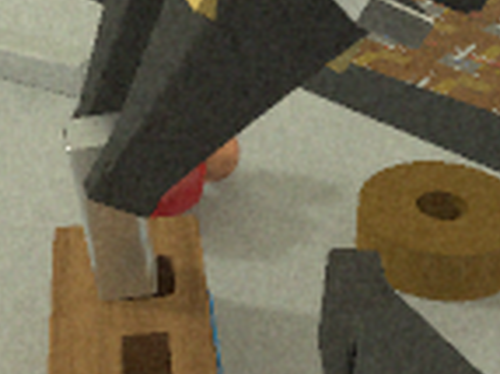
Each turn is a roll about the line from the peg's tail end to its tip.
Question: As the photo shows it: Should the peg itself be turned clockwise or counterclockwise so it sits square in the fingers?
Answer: Counterclockwise
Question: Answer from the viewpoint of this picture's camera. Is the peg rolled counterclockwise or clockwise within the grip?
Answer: Clockwise
